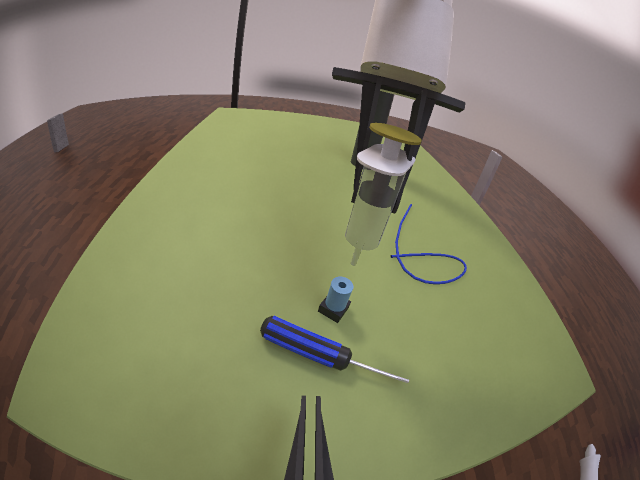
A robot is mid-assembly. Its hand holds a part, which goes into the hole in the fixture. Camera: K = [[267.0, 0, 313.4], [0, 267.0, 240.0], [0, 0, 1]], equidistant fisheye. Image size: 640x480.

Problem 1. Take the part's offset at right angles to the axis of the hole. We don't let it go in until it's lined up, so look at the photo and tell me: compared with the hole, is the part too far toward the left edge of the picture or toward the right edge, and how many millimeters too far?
Toward the right edge, 2 mm
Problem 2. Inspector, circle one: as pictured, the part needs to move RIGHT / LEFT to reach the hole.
Left
